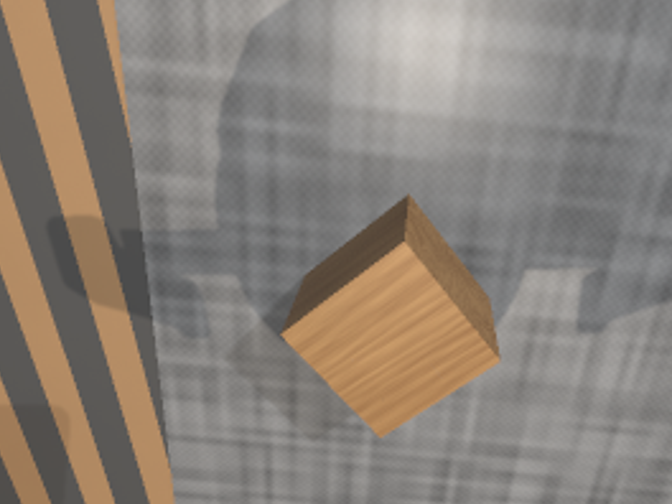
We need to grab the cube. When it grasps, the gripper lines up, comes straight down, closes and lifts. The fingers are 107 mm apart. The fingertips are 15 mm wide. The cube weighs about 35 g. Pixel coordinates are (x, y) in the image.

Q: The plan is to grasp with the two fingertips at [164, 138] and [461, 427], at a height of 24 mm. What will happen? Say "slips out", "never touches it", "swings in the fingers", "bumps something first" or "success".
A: success
